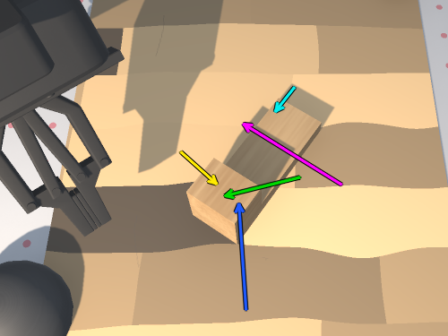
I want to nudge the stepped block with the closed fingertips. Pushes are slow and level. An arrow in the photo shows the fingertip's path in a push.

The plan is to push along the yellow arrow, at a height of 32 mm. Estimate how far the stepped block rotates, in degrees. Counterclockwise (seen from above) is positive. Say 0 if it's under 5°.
14
